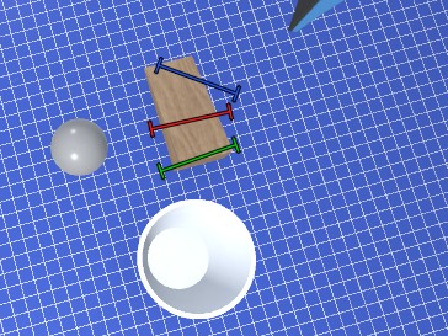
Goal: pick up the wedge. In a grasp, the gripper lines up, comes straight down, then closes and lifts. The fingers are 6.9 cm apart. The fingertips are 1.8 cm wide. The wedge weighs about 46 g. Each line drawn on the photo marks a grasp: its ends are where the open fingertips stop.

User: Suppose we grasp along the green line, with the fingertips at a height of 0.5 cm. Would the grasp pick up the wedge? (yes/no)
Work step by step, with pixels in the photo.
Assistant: Open fingertips: (161, 171) and (235, 144)
Way in: clear.
The fingers overlap it by 2.8 cm from their tips.
Width at the pads: 4.4 cm
Once gripped, the pads press on it head-on.
Weight: about 46 g
Center of mass: (189, 124), 3.0 cm horizontally from the middle of where it's gripped
The pads can hold that.
Answer: yes
